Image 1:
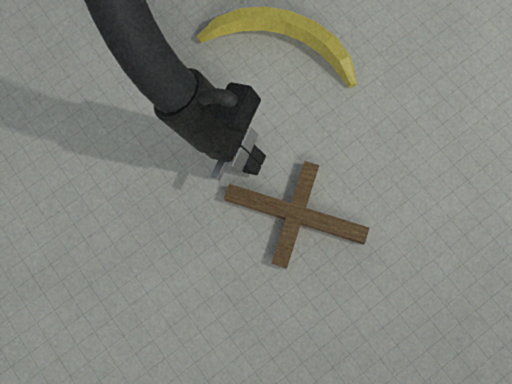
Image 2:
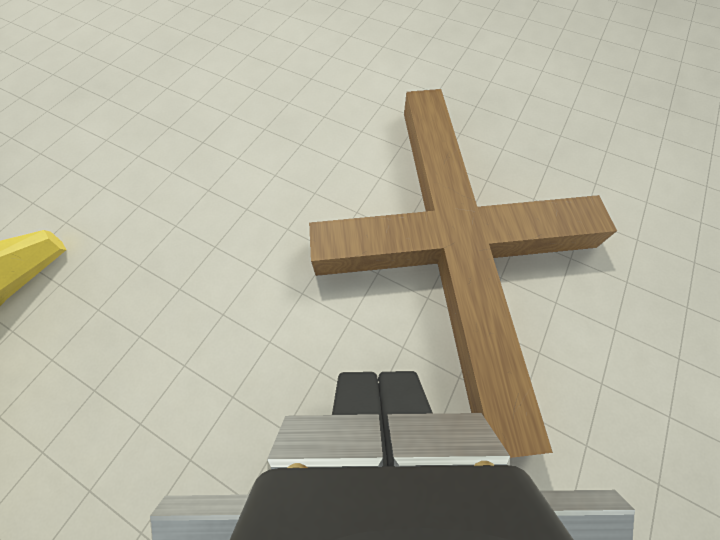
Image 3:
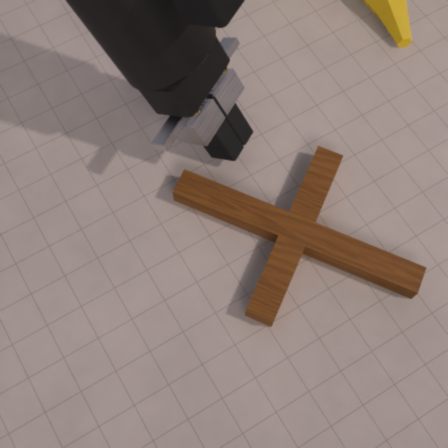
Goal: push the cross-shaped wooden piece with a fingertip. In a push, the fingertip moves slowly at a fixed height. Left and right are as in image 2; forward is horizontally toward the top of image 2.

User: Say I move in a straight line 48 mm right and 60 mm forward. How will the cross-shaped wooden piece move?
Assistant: It slides, and turns counterclockwise by about 25° (seen from above).
